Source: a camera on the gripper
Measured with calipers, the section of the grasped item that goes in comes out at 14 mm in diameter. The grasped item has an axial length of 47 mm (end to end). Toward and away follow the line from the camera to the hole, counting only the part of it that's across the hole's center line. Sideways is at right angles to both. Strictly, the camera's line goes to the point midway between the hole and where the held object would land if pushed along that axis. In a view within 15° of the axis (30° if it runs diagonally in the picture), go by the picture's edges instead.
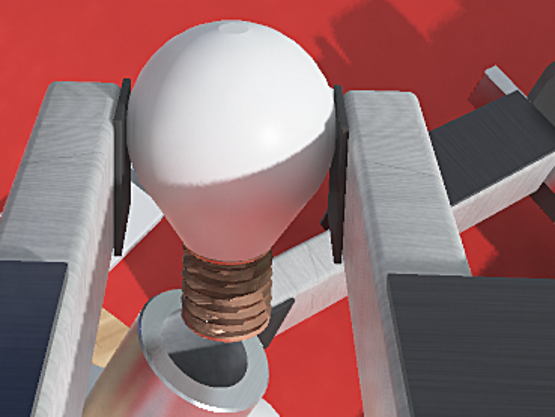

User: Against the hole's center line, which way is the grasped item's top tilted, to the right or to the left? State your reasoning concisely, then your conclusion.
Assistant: Bottom at (226, 316)
30 mm back along its center line: (230, 138)
If it were straight, that would be at (318, 180)
The difference has a component of 96.8 px to the left
At about 6.99 px/mm, that's 96.8 / 6.99 = 13.8 mm
Its top leans asin(13.8 / 30) = 27° that way, so its bottom points to the right
Answer: Left
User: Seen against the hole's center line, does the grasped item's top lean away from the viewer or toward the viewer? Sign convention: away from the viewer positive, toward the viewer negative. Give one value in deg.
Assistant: 1
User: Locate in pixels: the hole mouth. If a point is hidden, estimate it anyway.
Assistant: (205, 346)
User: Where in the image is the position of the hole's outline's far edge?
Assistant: (223, 320)
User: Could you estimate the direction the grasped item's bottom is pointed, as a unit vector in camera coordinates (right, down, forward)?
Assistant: [-0.02, 0.96, 0.27]
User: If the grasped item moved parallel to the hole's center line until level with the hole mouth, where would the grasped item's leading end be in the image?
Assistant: (205, 346)
